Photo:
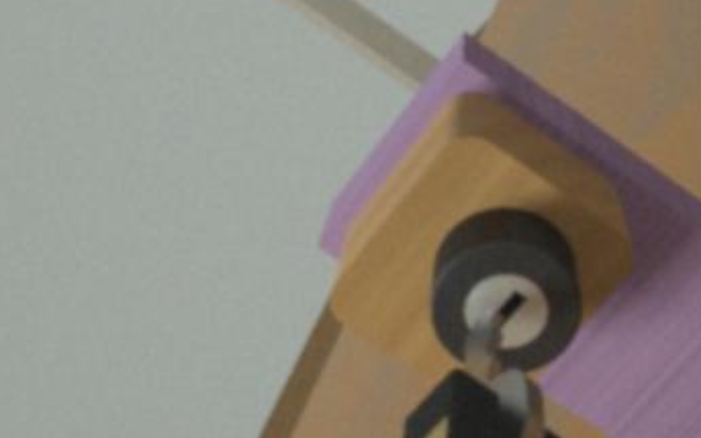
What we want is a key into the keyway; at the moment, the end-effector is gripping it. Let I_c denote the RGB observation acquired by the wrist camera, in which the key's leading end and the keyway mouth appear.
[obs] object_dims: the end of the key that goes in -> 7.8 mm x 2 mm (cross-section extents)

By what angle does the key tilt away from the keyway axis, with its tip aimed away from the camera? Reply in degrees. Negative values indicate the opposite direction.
0
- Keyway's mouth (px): (506, 311)
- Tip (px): (485, 317)
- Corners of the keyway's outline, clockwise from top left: (515, 289), (527, 297), (497, 333), (484, 325)
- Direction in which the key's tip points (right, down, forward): [0.00, -0.29, 0.96]
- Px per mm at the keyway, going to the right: 6.0
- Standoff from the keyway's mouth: 1.7 mm
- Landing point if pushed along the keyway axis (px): (485, 311)
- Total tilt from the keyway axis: 0°
